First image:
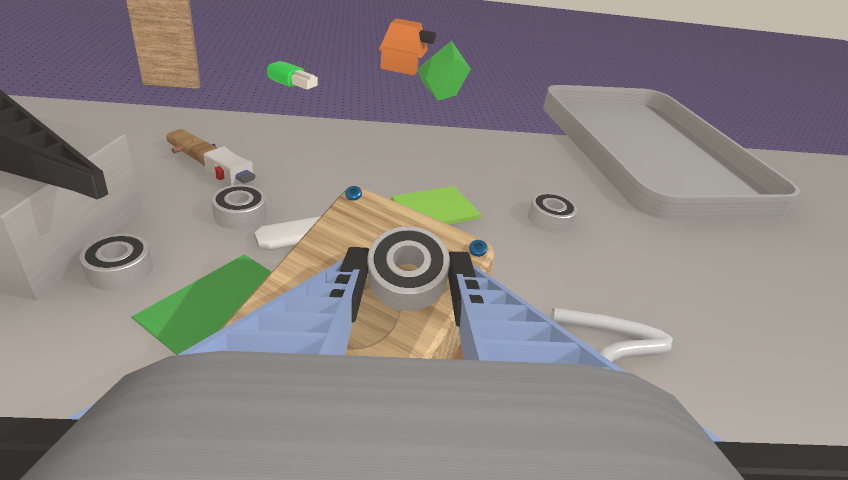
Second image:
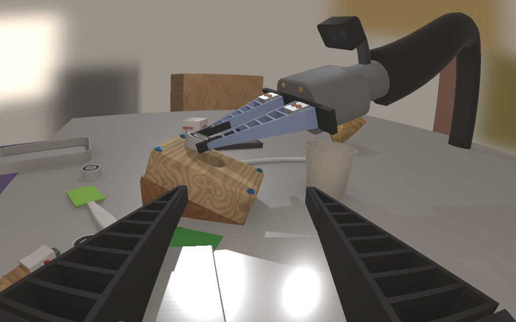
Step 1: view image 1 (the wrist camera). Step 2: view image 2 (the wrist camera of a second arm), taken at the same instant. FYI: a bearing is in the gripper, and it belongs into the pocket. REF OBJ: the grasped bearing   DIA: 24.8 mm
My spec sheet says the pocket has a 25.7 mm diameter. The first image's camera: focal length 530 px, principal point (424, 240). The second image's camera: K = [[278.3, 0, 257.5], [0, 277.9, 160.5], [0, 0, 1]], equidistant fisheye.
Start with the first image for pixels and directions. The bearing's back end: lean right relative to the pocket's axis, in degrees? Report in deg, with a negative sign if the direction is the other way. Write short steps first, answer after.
Leading end at (407, 276)
10 mm back along its center line: (408, 258)
If it were straight, that would be at (405, 258)
The difference has a component of 3.3 px right
At about 3.33 px/mm, that's 3.3 / 3.33 = 1.0 mm
Its back end leans asin(1.0 / 10) = 6° that way, so its leading end points left
=> 6
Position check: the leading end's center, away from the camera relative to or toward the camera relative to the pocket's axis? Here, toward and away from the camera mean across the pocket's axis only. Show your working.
The first image: leading end at (407, 276), pocket at (357, 308)
The second image: leading end at (197, 147), pocket at (211, 159)
Let g be the gap along the axis, d the offset away from the first image's camera, and s the offset to the right in the first image
s ≈ 17.6 mm
In the first image it looks 4.7 mm out along the axis: 0.51 g + 0.85 d - 0.09 s = 4.7
In the second image it looks 5.6 mm out along the axis: 0.93 g - 0.21 d + 0.3 s = 5.6
Solving: g = 1.8 mm, d = 6.3 mm
=> Away
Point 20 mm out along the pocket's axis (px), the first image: (345, 273)
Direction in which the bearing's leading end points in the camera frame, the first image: [-0.05, 0.59, 0.81]
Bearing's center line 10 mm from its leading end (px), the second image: (201, 136)
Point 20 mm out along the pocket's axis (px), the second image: (219, 138)
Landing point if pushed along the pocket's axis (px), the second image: (197, 149)
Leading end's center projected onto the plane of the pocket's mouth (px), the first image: (408, 279)
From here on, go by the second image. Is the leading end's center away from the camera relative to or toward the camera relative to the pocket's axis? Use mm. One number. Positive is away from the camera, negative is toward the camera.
11.4
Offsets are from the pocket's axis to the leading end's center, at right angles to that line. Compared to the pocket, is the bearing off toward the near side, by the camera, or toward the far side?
Toward the far side, 11.4 mm.
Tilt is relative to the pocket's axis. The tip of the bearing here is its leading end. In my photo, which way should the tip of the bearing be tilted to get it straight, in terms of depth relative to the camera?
Away from the camera
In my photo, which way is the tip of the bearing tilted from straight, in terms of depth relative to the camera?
Toward the camera
